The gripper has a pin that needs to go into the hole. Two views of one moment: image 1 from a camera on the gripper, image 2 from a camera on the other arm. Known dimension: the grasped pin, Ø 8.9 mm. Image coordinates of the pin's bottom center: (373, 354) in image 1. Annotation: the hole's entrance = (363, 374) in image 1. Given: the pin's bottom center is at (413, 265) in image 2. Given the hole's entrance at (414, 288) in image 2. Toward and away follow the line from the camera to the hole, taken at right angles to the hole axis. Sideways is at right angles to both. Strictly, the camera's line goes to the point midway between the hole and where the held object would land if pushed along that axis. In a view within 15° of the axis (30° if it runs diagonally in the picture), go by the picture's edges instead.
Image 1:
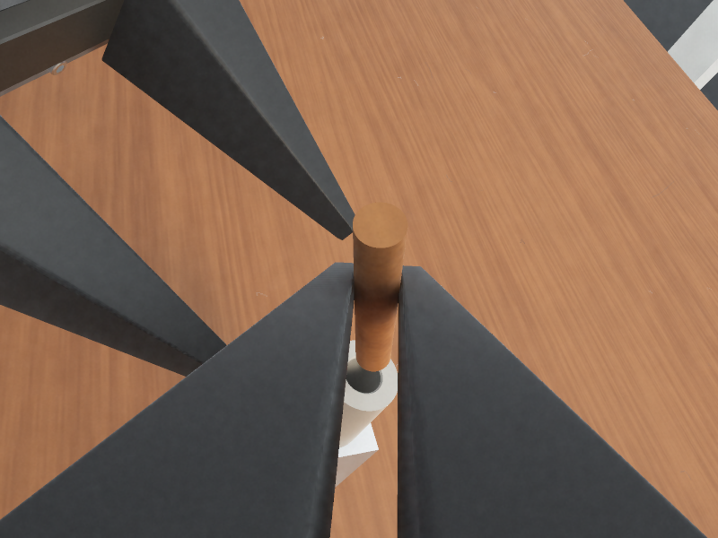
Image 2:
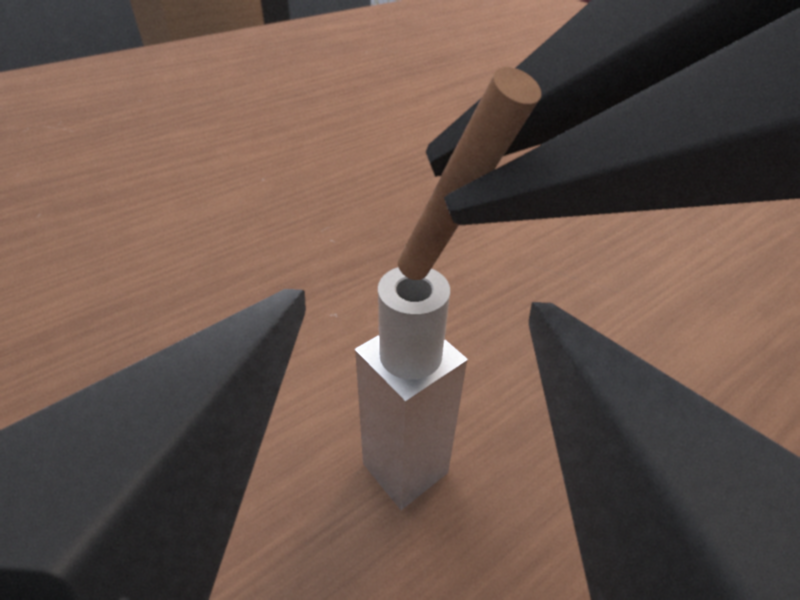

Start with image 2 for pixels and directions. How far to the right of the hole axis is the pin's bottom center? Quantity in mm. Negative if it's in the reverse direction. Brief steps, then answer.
Bottom at (413, 265), hole at (414, 288)
Gap along the axis ≈ 9.3 mm
Pushed straight in, it lands at (412, 291)
Its miss has a component of 1.5 px left
Scale that way ≈ 3.56 px/mm
Offset = 1.5 / 3.56 = 0.4 mm
Answer: -0.4

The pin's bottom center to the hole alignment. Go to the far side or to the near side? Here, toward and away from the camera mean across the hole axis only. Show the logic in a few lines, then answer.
Image 2: bottom at (413, 265), hole at (414, 288)
Image 1: bottom at (373, 354), hole at (363, 374)
Let g be the gap along the axis, d the offset away from image 2's camera, and s the offset to the right in image 2
s ≈ -0.4 mm
In image 2 it looks 6.0 mm out along the axis: 0.74 g + 0.67 d = 6.0
In image 1 it looks -1.3 mm across the axis (right is positive): 0.98 d + 0.19 s = -1.3
Solving: g = 9.2 mm, d = -1.2 mm
Answer: Far side

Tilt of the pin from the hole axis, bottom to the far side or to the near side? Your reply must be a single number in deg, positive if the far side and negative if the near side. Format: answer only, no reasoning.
+16

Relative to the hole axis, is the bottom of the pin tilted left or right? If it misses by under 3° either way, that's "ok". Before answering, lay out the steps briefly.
Bottom at (413, 265)
50 mm back along its center line: (495, 123)
If it were straight, that would be at (422, 73)
The difference has a component of 72.9 px right
At about 5.21 px/mm, that's 72.9 / 5.21 = 14.0 mm
Its top leans asin(14.0 / 50) = 16° that way, so its bottom points left
Answer: Left
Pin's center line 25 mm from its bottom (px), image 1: (375, 312)
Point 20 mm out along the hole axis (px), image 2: (416, 230)
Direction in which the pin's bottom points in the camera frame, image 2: [-0.28, 0.47, 0.84]
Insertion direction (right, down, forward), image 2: [-0.02, 0.72, 0.69]
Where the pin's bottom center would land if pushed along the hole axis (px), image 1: (360, 370)
